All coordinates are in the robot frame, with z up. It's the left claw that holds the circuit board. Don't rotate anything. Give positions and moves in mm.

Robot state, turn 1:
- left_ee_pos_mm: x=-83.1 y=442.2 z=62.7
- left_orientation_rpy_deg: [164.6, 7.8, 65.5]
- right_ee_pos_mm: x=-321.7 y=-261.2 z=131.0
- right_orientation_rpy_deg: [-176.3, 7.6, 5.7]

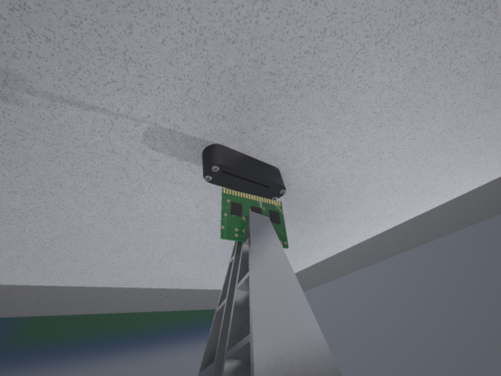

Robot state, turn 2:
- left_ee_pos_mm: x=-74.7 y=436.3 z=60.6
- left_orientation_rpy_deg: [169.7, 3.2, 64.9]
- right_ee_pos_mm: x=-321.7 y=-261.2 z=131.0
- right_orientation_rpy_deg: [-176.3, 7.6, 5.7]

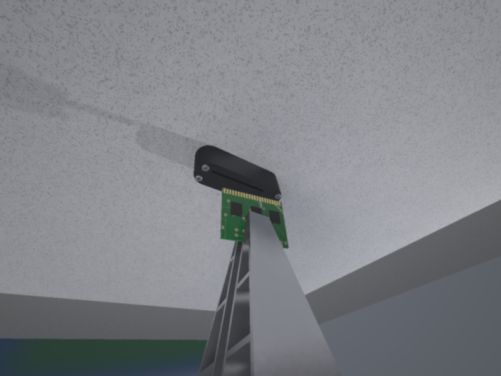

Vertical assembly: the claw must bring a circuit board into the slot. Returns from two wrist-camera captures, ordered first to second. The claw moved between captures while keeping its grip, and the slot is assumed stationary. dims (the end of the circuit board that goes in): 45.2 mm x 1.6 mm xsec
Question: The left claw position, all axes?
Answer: x=-74.7 y=436.3 z=60.6
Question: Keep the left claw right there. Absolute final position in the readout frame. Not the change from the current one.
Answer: x=-74.7 y=436.3 z=60.6
